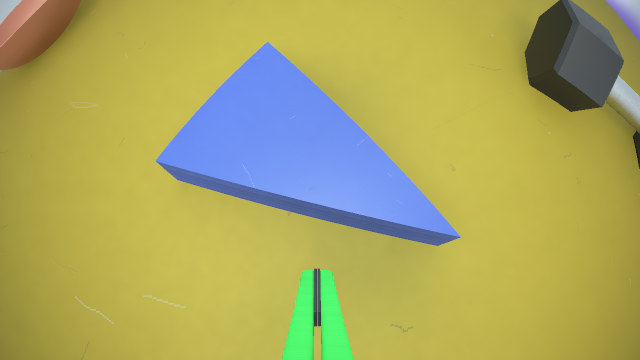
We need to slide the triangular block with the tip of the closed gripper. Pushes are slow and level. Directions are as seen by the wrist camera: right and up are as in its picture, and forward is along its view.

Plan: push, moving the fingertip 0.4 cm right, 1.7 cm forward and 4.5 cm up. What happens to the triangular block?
It slides, and turns counterclockwise by about 25° (seen from above).
